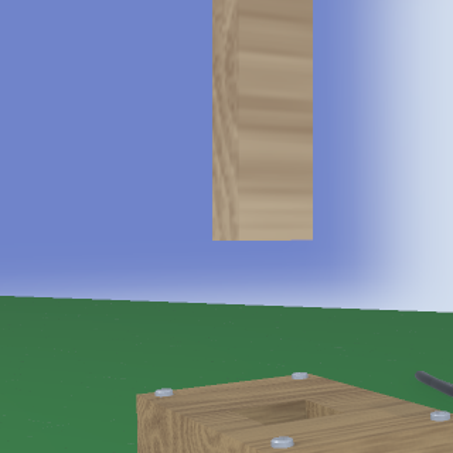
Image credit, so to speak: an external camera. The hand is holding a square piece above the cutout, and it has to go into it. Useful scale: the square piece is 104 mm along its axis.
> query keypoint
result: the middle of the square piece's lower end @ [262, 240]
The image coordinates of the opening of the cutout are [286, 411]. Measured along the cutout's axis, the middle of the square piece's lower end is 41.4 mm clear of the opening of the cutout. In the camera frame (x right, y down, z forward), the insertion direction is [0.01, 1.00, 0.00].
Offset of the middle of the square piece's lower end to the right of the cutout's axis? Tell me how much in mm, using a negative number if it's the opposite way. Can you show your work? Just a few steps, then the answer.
Bottom at [262, 240], cutout at [286, 411]
Gap along the axis ≈ 41.4 mm
Pushed straight in, it lands at [264, 415]
Its miss has a component of 22.0 px to the left
Scale that way ≈ 4.27 px/mm
Offset = 22.0 / 4.27 = 5.2 mm
Answer: -5.2
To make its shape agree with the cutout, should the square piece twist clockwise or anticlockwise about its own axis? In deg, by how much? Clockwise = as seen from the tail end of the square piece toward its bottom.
Anticlockwise, 3 degrees
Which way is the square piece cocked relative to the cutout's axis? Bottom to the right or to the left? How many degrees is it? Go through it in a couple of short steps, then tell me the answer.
Bottom at [262, 240]
50 mm back along its center line: [262, 29]
If it were straight, that would be at [259, 28]
The difference has a component of 2.9 px to the right
At about 4.31 px/mm, that's 2.9 / 4.31 = 0.7 mm
Its tail end leans asin(0.7 / 50) = 1° that way, so its bottom points to the left
Answer: Left, 1 degree
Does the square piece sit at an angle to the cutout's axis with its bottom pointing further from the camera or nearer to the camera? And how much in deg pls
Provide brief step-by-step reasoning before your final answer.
Bottom at [262, 240]
50 mm back along its center line: [262, 29]
If it were straight, that would be at [259, 28]
The difference has a component of 0.9 px further from the camera
At about 0.79 px/mm, that's 0.9 / 0.79 = 1.1 mm
Its tail end leans asin(1.1 / 50) = 1° that way, so its bottom points nearer to the camera
Answer: Nearer, 1 degree
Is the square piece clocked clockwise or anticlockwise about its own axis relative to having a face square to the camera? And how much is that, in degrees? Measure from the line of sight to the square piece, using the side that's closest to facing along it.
Anticlockwise, 22 degrees
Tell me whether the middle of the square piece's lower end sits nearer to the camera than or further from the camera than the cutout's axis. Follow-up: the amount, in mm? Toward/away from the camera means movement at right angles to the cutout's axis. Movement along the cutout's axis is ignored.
Nearer, 3.2 mm
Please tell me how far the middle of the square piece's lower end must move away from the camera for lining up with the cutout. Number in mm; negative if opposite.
3.2
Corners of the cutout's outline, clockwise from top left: [229, 410], [305, 399], [344, 412], [265, 425]
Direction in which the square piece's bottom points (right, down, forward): [0.00, 1.00, -0.02]
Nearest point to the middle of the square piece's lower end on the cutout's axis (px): [284, 239]
